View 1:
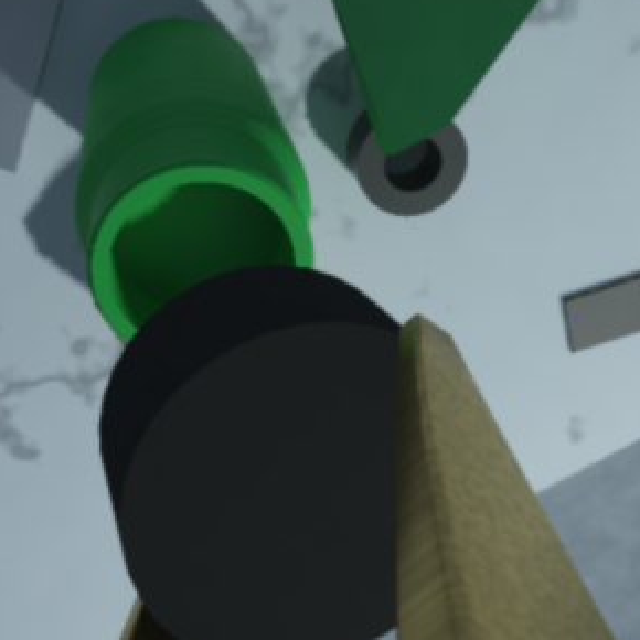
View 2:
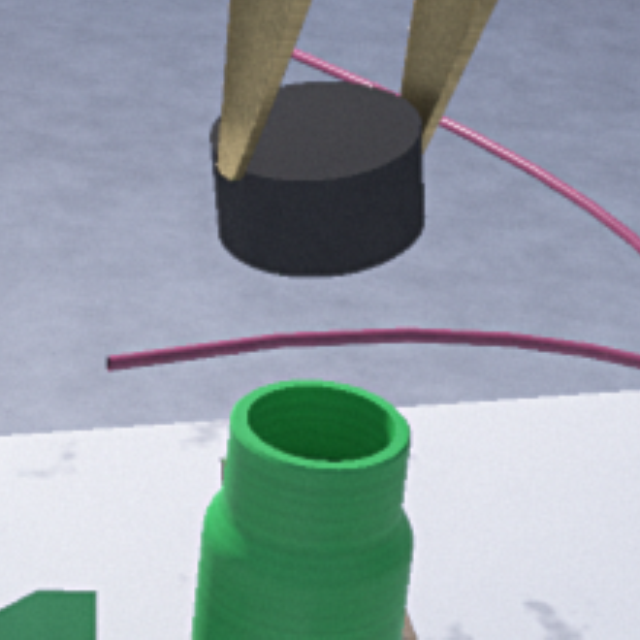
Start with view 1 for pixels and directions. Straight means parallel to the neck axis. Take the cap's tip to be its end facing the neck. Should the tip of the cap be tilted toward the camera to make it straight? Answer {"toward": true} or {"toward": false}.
{"toward": true}

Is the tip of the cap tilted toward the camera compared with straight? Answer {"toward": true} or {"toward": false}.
{"toward": false}

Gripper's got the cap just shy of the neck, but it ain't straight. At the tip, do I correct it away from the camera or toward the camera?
Toward

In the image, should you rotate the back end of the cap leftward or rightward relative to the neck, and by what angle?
Leftward, 9°

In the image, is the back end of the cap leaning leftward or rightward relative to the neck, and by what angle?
Rightward, 9°

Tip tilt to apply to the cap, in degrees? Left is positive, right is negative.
-9°

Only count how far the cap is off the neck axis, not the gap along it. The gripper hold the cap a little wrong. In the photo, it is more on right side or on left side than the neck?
Right side

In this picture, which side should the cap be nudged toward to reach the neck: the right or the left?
It should be nudged toward the left.

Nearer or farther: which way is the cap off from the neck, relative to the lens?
Farther

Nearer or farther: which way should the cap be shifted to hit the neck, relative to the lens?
Nearer

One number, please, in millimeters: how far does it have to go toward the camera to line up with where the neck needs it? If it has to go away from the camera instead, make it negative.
+2.5 mm
